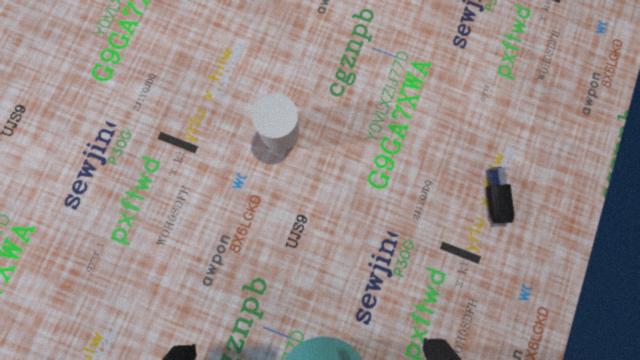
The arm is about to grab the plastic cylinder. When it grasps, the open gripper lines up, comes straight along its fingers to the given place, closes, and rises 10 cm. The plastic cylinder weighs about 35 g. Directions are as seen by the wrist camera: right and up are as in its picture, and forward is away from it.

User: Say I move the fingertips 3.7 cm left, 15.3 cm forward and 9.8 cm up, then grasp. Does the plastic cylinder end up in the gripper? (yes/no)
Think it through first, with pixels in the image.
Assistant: Open fingertips: (226, 126) and (315, 126)
Their height above the table: 1.4 cm
Way in: clear.
The fingers overlap it by 3.5 cm from their tips.
Width at the pads: 3.3 cm
Once gripped, the pads press on it head-on.
Weight: about 35 g
Center of mass: (277, 124)
The pads can hold that.
Answer: yes
